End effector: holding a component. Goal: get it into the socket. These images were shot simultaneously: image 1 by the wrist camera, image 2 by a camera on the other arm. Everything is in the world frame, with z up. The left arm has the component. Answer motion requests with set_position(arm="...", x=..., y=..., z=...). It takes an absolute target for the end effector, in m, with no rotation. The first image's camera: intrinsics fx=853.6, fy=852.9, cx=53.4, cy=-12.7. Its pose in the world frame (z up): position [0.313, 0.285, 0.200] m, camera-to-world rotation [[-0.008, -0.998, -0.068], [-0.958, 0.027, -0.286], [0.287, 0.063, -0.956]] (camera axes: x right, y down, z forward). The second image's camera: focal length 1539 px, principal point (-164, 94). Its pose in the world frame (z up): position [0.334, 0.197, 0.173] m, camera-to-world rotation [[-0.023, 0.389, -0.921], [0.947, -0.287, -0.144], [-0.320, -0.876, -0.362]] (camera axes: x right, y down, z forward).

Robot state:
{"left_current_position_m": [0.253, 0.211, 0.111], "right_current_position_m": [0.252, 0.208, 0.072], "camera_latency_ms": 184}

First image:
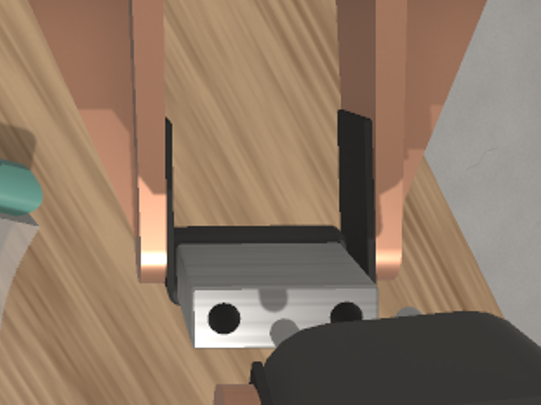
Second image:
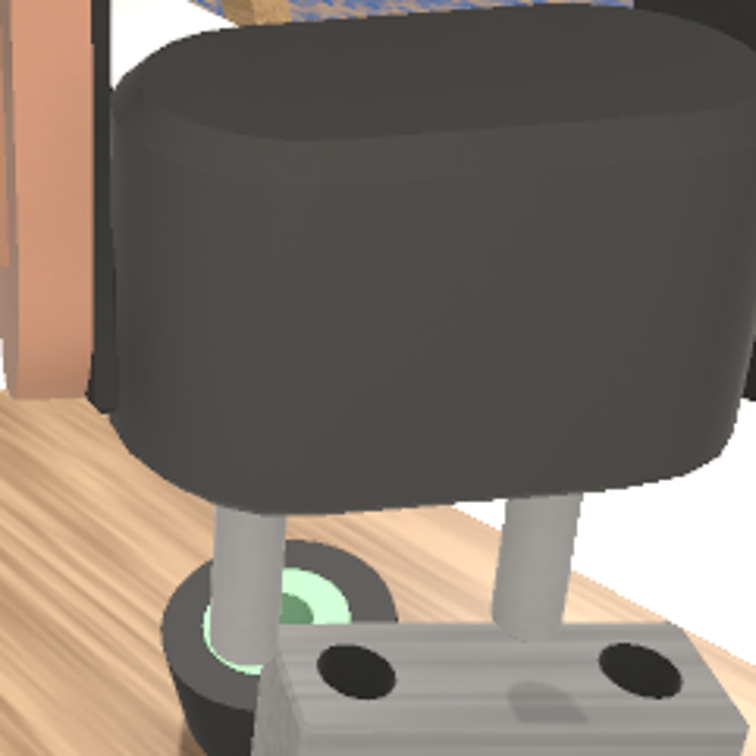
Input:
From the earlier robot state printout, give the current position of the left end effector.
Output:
[0.253, 0.211, 0.111]

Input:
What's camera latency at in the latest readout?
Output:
184 ms

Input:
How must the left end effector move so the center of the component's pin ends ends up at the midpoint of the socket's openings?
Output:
set_position(arm="left", x=0.252, y=0.218, z=0.105)
